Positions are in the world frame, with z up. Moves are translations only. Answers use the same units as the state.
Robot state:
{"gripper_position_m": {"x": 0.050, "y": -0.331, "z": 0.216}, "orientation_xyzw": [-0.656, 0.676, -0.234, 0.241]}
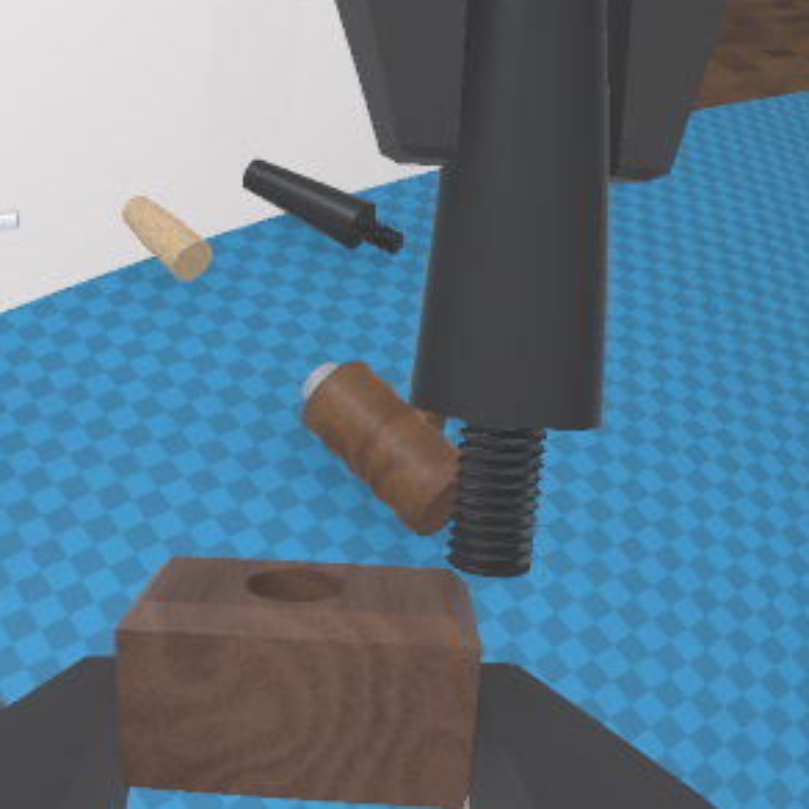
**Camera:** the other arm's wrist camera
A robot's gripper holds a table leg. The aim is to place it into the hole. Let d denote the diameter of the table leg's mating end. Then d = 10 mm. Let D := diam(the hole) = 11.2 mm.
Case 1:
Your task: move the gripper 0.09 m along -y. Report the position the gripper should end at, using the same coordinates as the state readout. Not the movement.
{"x": 0.050, "y": -0.421, "z": 0.216}
